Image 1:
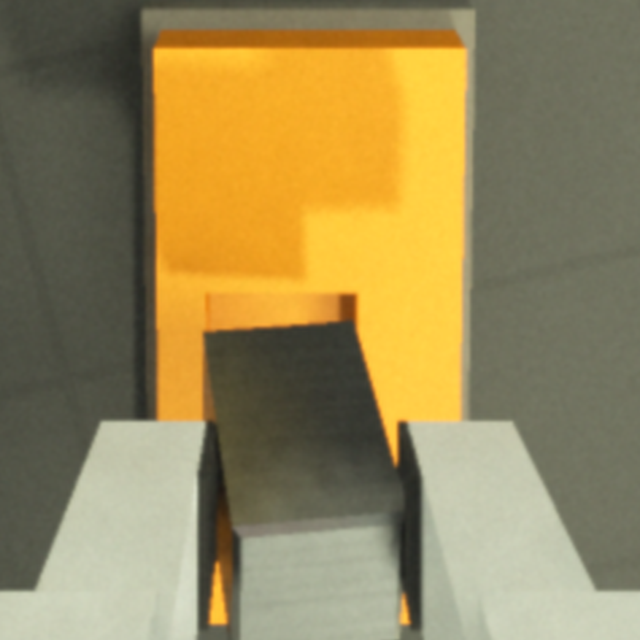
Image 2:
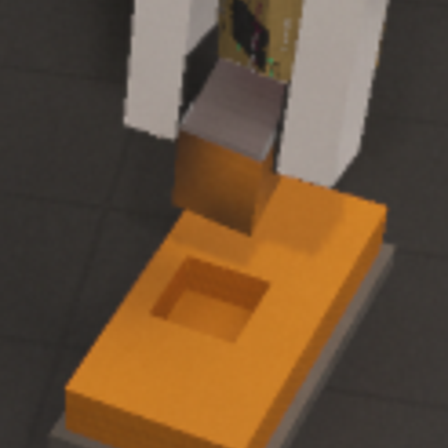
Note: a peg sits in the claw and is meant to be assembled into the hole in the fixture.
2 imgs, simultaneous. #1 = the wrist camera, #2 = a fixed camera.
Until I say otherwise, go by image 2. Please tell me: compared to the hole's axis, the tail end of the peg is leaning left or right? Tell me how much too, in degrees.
Right, 1°
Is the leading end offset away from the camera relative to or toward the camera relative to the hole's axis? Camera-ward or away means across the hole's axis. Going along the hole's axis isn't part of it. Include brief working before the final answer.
Image 2: leading end at [229, 188], hole at [210, 298]
Image 1: leading end at [276, 381], hole at [282, 365]
Let g be the gap along the axis, d the offset away from image 2's camera, and s the offset to the right in image 2
s ≈ 2.2 mm
In image 2 it looks 22.2 mm out along the axis: 0.71 g + 0.71 d = 22.2
In image 1 it looks 1.8 mm out along the axis: 0.38 g - 0.86 d - 0.34 s = 1.8
Solving: g = 23.7 mm, d = 7.5 mm
Answer: Away
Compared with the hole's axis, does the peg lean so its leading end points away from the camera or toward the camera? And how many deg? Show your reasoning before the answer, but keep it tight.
Leading end at [229, 188]
30 mm back along its center line: [239, 109]
If it were straight, that would be at [238, 67]
The difference has a component of 34.3 px toward the camera
At about 3.46 px/mm, that's 34.3 / 3.46 = 9.9 mm
Its tail end leans asin(9.9 / 30) = 19° that way, so its leading end points away from the camera
Answer: Away, 19°
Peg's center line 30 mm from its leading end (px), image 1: [318, 582]
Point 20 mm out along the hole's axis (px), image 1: [281, 431]
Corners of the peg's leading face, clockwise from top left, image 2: [211, 142], [281, 171], [248, 234], [177, 204]
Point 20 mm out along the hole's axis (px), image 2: [215, 227]
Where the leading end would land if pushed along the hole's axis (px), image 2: [223, 273]
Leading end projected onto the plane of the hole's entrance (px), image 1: [277, 307]
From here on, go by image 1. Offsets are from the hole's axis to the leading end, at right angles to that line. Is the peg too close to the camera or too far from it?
Too close
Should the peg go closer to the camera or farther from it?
Farther
